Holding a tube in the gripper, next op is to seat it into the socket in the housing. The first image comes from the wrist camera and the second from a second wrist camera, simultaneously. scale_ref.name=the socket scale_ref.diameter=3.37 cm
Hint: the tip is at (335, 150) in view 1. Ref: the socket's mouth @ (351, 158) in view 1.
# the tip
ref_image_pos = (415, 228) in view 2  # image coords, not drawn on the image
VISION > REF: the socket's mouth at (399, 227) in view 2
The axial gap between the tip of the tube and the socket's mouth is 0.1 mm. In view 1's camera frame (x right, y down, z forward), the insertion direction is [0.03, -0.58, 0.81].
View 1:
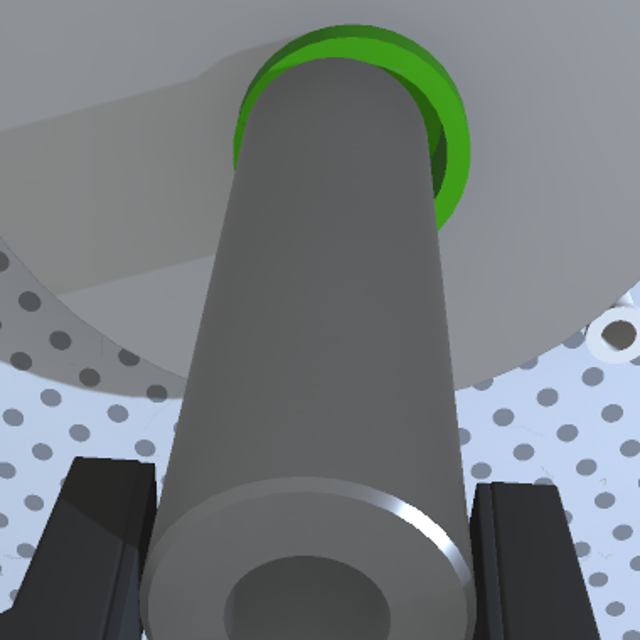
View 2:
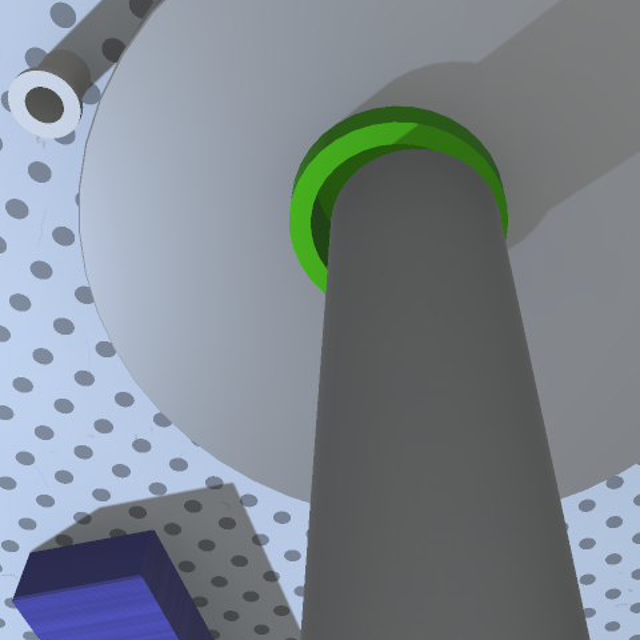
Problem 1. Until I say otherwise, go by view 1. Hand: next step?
Move the tube 2.9 mm right and 1.4 mm farther from the camera. Then guide it straight in.
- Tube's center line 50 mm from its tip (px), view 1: (327, 278)
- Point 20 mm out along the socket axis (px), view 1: (350, 203)
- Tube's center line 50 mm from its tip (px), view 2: (426, 386)
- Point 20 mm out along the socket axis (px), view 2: (401, 281)
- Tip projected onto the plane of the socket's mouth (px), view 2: (415, 228)
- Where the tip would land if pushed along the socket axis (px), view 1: (335, 150)
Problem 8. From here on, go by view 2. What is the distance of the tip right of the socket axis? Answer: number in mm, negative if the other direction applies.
+3.2
